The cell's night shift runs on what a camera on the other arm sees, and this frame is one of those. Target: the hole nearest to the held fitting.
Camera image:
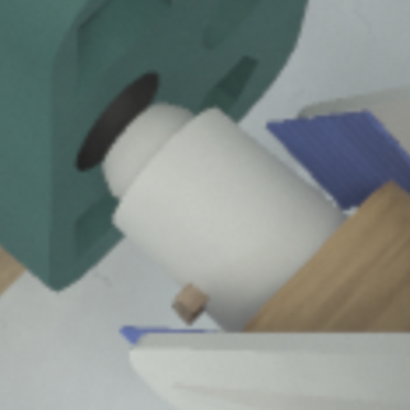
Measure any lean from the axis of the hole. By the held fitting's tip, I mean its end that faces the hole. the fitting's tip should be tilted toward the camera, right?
no
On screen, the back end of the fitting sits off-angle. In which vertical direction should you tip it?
Up
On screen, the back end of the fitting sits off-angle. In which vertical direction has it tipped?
Down
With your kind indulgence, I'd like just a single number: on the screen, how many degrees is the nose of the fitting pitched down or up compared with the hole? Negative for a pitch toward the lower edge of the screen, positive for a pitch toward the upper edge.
+2°
